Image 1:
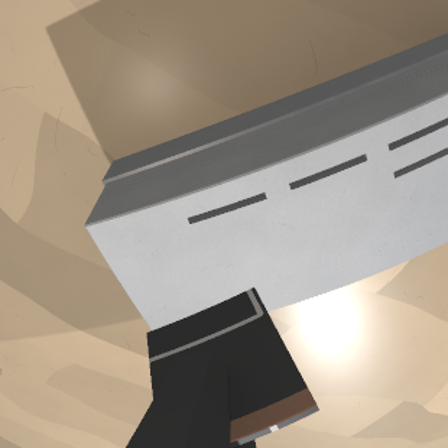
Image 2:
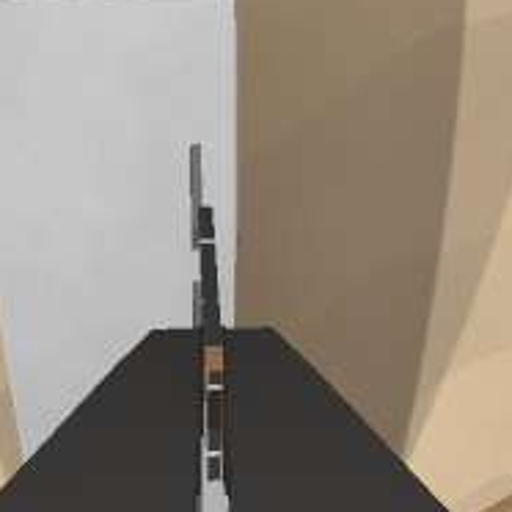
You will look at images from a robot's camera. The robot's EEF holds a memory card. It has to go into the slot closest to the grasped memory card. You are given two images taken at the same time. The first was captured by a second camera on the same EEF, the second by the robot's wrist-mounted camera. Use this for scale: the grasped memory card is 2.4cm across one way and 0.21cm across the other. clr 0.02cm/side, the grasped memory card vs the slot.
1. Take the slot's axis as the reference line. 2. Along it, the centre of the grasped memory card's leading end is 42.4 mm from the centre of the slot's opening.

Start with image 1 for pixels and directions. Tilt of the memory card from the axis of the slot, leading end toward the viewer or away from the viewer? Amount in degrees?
away, 6 degrees

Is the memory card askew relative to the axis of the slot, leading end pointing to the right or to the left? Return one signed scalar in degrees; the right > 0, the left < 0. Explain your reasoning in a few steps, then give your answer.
Leading end at x=201, y=314
30 mm back along its center line: x=237, y=431
If it were straight, that would be at x=194, y=444
The difference has a component of 42.9 px to the right
At about 6.81 px/mm, that's 42.9 / 6.81 = 6.3 mm
Its tail end leans asin(6.3 / 30) = 12° that way, so its leading end points to the left
Final answer: -12
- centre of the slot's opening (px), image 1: x=226, y=209
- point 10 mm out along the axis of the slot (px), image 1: x=227, y=227
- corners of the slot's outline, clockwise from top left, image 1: x=186, y=218, x=264, y=192, x=267, y=198, x=190, y=224
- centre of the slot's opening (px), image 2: x=196, y=199
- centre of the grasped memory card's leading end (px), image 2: x=206, y=266
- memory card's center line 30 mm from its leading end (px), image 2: x=214, y=418
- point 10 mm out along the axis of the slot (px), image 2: x=196, y=218
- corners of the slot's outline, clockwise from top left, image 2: x=189, y=144, x=201, y=144, x=202, y=250, x=191, y=250
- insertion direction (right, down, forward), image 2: [0.08, -0.51, 0.86]
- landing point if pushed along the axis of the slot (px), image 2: x=205, y=173
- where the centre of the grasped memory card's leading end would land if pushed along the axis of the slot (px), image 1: x=206, y=209

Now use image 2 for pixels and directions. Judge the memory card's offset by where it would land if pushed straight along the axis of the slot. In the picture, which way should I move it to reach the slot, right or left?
left

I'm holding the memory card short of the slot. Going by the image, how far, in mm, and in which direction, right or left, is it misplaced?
1.9 mm, right
